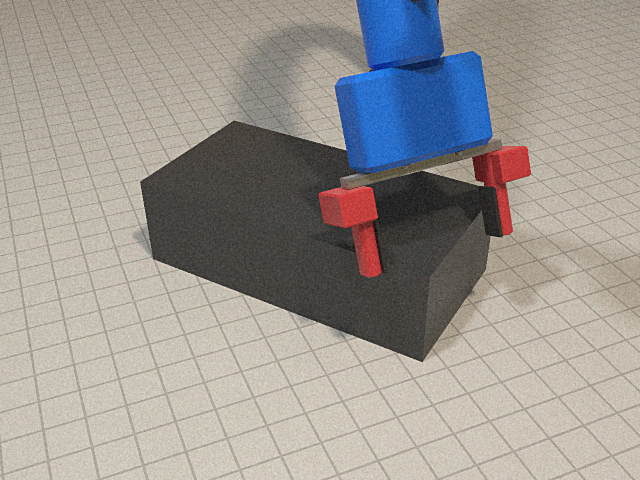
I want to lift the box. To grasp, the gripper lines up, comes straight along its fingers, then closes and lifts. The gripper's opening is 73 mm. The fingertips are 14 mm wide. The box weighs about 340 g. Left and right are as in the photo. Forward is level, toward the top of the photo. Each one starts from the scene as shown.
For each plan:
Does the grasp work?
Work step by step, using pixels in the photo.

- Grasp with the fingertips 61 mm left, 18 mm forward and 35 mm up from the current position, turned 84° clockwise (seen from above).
Open fingertips: (295, 157) and (367, 213)
Their height above the table: 100 mm
Way in: clear.
Between the pads: nothing. They close 39 mm short of it.
Answer: No.

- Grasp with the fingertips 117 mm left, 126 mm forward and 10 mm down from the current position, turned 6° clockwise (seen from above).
Open fingertips: (196, 170) and (297, 152)
Their height above the table: 55 mm
Way in: a finger hits the box at (294, 137).
Answer: No.
